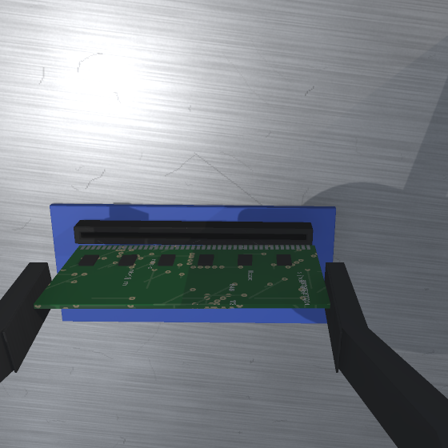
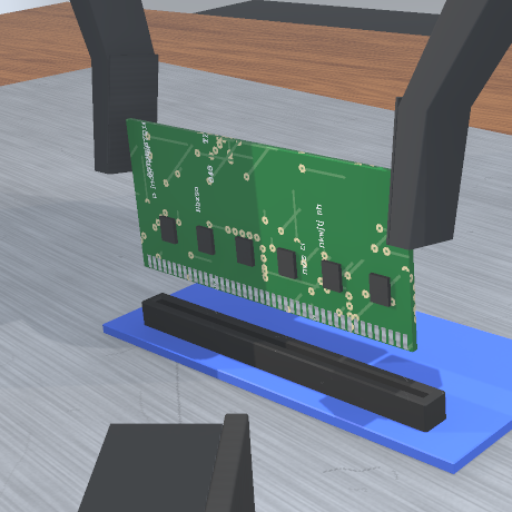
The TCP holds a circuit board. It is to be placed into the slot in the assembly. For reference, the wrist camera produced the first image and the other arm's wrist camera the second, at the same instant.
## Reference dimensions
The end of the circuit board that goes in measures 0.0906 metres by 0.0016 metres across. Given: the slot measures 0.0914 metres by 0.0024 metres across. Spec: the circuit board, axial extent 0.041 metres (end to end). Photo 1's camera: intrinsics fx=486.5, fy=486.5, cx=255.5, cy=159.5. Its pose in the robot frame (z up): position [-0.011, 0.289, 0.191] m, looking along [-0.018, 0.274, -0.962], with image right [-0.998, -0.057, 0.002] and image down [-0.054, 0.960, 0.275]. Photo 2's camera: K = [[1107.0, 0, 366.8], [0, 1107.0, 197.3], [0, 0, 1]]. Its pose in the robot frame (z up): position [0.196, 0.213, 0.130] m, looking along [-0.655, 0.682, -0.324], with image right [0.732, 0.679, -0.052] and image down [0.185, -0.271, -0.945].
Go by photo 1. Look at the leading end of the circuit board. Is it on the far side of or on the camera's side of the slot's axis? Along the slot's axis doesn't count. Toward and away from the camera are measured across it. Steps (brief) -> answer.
Photo 1: leading end at (197, 246), slot at (193, 236)
Photo 2: leading end at (267, 304), slot at (277, 341)
Let g be the gap along the axis, d the offset away from photo 1's camera, and s the offset to the right in photo 1
s ≈ 2.5 mm
In photo 1 it looks 3.3 mm out along the axis: 0.44 g + 0.9 d - 0.01 s = 3.3
In photo 2 it looks 9.2 mm out along the axis: 0.9 g + 0.21 d + 0.39 s = 9.2
Solving: g = 9.3 mm, d = -0.9 mm
Final answer: camera's side

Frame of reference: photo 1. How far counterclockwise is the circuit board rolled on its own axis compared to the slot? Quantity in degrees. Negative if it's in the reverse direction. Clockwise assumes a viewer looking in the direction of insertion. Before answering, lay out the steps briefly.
Across its leading end, its midline runs from (85, 246) to (308, 246)
Matched to the slot, that would run from (85, 245) to (308, 247)
So it's rolled about 1° counterclockwise
Final answer: 1

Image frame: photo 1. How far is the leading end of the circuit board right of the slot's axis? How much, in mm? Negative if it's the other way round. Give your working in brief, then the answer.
Leading end at (197, 246), slot at (193, 236)
Gap along the axis ≈ 9.3 mm
Pushed straight in, it lands at (199, 236)
Its miss has a component of 6.2 px right
Scale that way ≈ 2.48 px/mm
Offset = 6.2 / 2.48 = 2.5 mm
Final answer: 2.5

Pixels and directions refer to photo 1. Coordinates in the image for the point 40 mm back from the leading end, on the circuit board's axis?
(182, 304)

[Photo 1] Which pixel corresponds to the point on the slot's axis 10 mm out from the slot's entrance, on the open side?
(190, 247)

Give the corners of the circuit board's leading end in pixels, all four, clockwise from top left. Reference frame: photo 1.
(85, 245), (308, 244), (308, 248), (85, 248)

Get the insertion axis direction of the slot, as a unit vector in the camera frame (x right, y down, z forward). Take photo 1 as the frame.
[0.00, -0.27, 0.96]

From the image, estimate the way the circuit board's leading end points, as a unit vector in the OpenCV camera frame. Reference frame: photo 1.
[0.00, -0.27, 0.96]

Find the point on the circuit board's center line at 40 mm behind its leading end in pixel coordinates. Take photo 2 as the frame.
(253, 146)

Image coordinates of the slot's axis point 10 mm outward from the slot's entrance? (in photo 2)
(274, 304)

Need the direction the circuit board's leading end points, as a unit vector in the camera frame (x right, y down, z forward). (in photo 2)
[0.05, 0.94, 0.32]

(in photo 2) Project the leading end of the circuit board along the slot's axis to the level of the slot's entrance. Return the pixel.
(270, 338)
